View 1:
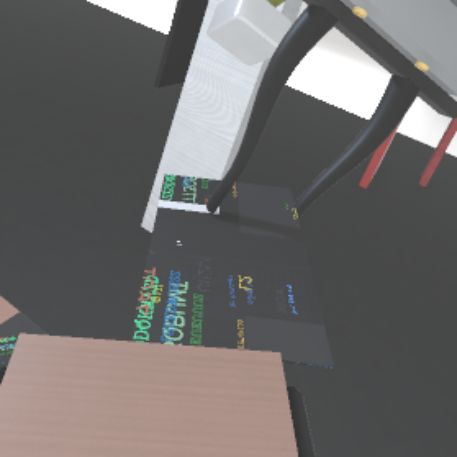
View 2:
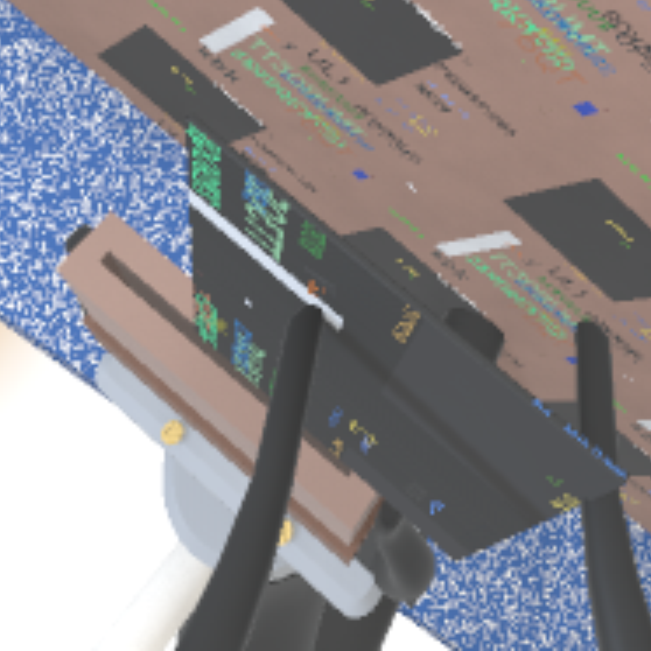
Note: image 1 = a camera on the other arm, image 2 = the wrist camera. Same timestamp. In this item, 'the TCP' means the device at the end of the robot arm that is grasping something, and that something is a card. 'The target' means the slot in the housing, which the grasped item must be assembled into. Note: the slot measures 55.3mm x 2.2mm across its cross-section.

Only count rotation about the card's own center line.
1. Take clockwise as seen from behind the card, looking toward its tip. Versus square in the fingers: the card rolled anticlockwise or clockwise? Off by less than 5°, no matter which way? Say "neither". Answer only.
Clockwise

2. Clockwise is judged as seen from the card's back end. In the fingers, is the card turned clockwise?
Yes

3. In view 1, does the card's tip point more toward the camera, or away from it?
Toward
